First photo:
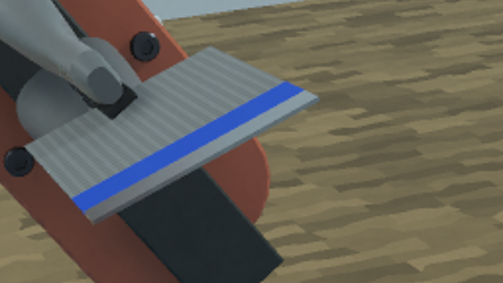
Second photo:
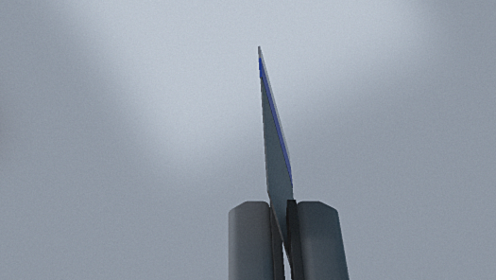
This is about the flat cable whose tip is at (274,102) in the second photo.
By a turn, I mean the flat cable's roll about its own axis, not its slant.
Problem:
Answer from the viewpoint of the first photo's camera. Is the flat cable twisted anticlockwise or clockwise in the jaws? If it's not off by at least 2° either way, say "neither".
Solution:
Clockwise
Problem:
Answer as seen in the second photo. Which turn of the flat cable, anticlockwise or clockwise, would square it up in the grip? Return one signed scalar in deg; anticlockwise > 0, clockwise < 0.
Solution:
-14
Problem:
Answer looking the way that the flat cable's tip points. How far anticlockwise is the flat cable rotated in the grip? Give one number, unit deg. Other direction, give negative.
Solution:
14
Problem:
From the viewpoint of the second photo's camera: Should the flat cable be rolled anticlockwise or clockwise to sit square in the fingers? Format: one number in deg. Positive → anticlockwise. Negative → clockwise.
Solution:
-14
